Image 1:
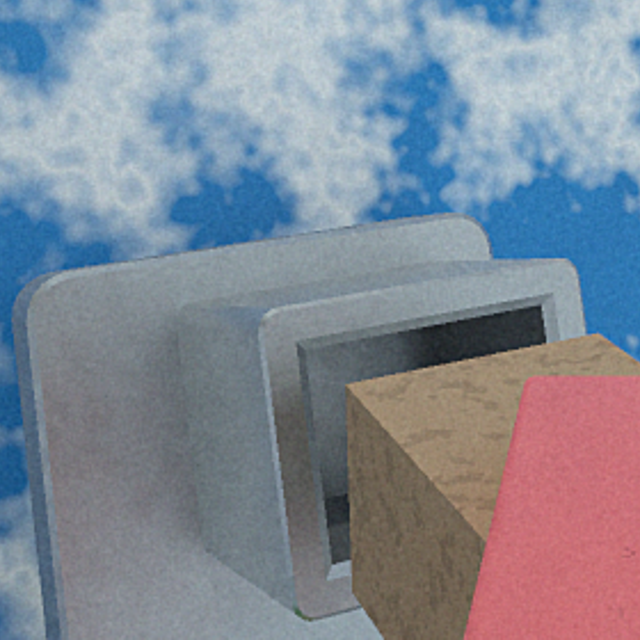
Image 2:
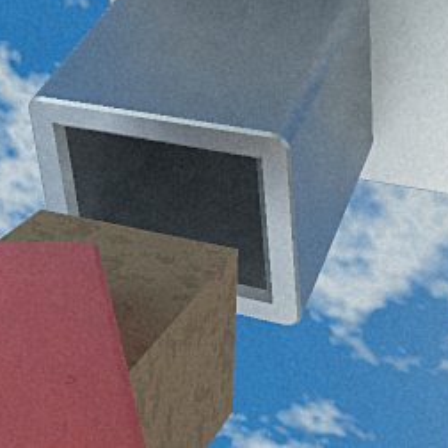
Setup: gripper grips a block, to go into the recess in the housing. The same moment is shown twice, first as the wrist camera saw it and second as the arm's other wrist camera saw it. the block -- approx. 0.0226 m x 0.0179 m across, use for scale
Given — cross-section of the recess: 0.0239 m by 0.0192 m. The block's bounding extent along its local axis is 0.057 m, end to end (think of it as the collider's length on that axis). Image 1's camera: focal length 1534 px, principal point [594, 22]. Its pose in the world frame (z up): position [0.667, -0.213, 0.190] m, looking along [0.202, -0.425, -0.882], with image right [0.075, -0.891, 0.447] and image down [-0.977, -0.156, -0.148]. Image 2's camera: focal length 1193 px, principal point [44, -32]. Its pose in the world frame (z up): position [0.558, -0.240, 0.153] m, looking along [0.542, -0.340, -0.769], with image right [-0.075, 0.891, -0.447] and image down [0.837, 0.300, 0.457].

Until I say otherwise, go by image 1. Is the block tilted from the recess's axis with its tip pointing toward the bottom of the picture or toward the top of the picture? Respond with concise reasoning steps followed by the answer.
Tip at [474, 454]
10 mm back along its center line: [525, 506]
If it were straight, that would be at [522, 467]
The difference has a component of 37.6 px toward the bottom of the picture
At about 13.41 px/mm, that's 37.6 / 13.41 = 2.8 mm
Its rear end leans asin(2.8 / 10) = 16° that way, so its tip points toward the top of the picture
=> up
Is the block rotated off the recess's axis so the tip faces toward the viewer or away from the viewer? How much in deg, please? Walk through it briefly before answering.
Tip at [474, 454]
10 mm back along its center line: [525, 506]
If it were straight, that would be at [522, 467]
The difference has a component of 14.7 px away from the viewer
At about 11.63 px/mm, that's 14.7 / 11.63 = 1.3 mm
Its rear end leans asin(1.3 / 10) = 7° that way, so its tip points toward the viewer
=> 7° toward
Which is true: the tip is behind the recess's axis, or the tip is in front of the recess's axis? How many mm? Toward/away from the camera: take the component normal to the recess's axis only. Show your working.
Image 1: tip at [474, 454], recess at [445, 429]
Image 2: tip at [137, 303], recess at [161, 212]
Let g be the gap along the axis, d the offset away from image 1's camera, and s the offset downward in image 1
s ≈ 1.4 mm
In image 1 it looks 2.8 mm out along the axis: 0.37 g + 0.93 d - 0.01 s = 2.8
In image 2 it looks 9.6 mm out along the axis: 0.71 g + 0.06 d - 0.7 s = 9.6
Solving: g = 15.2 mm, d = -3.0 mm
=> 3.0 mm in front
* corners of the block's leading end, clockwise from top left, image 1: [353, 388], [583, 341], [583, 513], [358, 573]
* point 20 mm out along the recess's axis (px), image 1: [533, 451]
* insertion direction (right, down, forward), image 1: [-0.45, 0.15, 0.88]
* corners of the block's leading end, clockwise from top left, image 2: [52, 215], [231, 252], [227, 395], [52, 349]
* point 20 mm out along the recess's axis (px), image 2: [91, 328]
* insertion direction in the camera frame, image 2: [0.45, -0.46, 0.77]
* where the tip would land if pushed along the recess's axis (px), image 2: [187, 217]
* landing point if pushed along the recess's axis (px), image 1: [412, 437]
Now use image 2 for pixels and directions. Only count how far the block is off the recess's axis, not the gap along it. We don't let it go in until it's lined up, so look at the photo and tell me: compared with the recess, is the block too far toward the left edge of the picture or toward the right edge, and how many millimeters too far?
Toward the right edge, 2.8 mm
